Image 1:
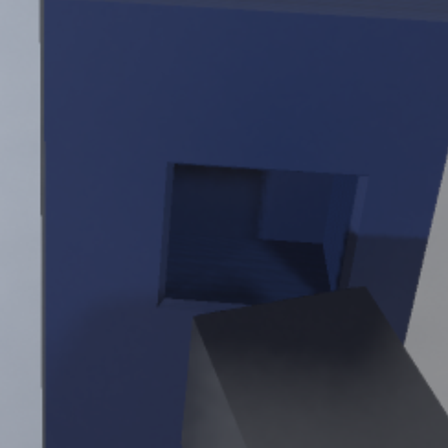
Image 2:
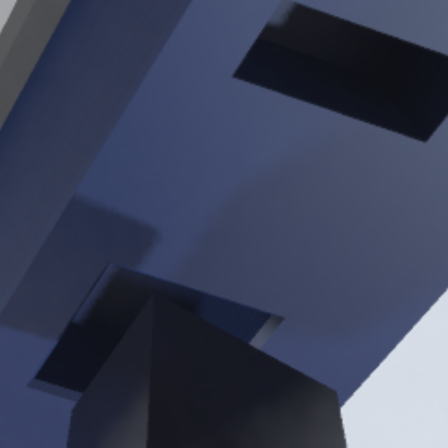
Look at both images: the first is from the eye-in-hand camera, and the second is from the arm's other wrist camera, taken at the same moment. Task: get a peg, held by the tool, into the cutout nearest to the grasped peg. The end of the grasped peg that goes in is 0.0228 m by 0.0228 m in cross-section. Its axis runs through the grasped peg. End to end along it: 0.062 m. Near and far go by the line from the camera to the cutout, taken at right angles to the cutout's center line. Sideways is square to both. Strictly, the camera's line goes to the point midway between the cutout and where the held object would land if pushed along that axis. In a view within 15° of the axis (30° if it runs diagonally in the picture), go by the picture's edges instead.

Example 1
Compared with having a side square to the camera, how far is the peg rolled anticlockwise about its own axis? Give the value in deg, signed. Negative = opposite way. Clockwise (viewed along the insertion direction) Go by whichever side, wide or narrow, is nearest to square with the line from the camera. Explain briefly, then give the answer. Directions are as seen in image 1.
Across its tip, its midline runs from [192, 373] to [340, 345]
Square to the camera, that would run from [196, 393] to [338, 323]
So it's rolled about 23° clockwise
So: -23
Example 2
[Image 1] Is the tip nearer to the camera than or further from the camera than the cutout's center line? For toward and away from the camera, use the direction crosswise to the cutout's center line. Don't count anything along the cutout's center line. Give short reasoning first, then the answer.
Image 1: tip at [267, 358], cutout at [257, 245]
Image 2: tip at [196, 394], cutout at [151, 353]
Let g be the gap along the axis, d the offset away from image 1's camera, and s the offset to the right in image 1
s ≈ -0.1 mm
In image 1 it looks 14.0 mm out along the axis: 0.68 g + 0.73 d = 14.0
In image 2 it looks 5.6 mm out along the axis: 0.76 g - 0.55 d - 0.33 s = 5.6
Solving: g = 12.7 mm, d = 7.4 mm
So: Further
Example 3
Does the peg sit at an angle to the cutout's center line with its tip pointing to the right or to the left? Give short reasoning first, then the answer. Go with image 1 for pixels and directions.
Tip at [267, 358]
10 mm back along its center line: [299, 426]
If it were straight, that would be at [274, 427]
The difference has a component of 25.9 px to the right
At about 8.46 px/mm, that's 25.9 / 8.46 = 3.1 mm
Its back end leans asin(3.1 / 10) = 18° that way, so its tip points to the left
So: Left
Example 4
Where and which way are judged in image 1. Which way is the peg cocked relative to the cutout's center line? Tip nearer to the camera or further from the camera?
Nearer
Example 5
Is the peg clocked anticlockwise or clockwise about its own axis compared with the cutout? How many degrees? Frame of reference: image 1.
0 degrees
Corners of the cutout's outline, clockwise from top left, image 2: [112, 268], [274, 320], [186, 430], [34, 384]
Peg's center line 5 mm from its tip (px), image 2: [196, 423]
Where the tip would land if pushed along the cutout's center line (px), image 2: [168, 316]
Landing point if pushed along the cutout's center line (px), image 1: [261, 285]
